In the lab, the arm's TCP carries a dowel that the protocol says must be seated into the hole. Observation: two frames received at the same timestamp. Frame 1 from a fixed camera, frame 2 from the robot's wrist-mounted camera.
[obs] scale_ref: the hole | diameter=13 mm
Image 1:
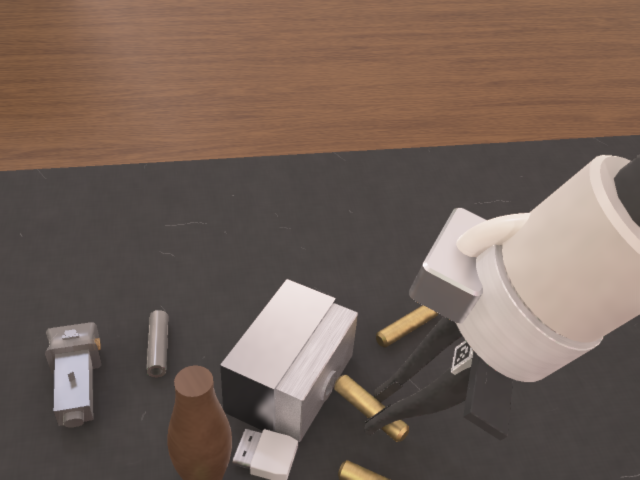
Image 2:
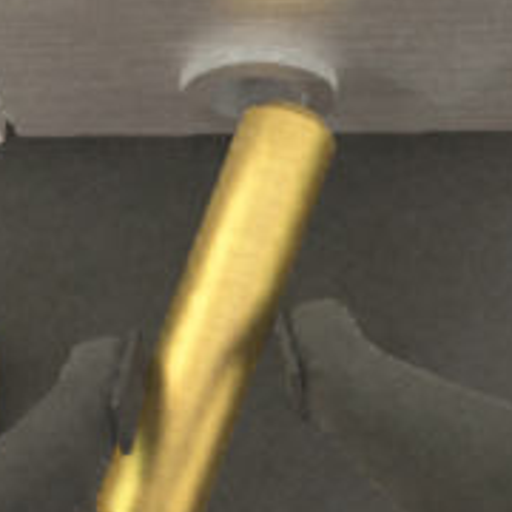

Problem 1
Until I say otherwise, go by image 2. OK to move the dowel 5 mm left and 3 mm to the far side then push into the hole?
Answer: No. Swing the dowel's rear end 19 degrees right, pivoting on its tip. Then make that move, and slide it straight in.
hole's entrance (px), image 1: (330, 386)
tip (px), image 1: (339, 380)
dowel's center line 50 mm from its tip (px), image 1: (396, 428)
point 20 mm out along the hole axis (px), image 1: (357, 398)
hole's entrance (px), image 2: (258, 99)
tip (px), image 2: (294, 118)
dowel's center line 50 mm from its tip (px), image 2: (157, 488)
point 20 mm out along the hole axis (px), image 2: (255, 245)
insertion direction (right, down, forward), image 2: [0.02, -0.98, 0.19]
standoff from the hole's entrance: 4 mm
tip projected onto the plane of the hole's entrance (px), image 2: (294, 89)
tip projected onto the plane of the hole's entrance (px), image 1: (333, 378)
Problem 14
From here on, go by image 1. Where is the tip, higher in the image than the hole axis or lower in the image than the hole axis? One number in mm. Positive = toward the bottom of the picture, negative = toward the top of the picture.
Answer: -6
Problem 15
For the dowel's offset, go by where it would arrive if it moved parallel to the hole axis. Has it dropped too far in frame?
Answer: No
